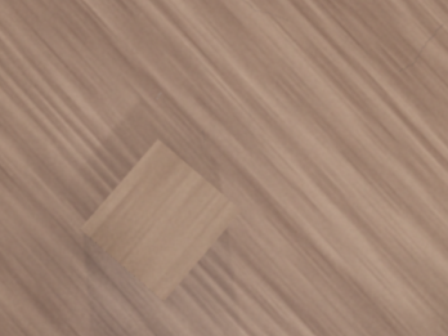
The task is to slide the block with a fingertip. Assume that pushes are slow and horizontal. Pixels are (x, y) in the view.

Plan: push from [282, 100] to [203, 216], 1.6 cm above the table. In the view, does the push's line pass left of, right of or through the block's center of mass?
Right of it

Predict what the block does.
It slides, and turns clockwise by about 20° (seen from above).
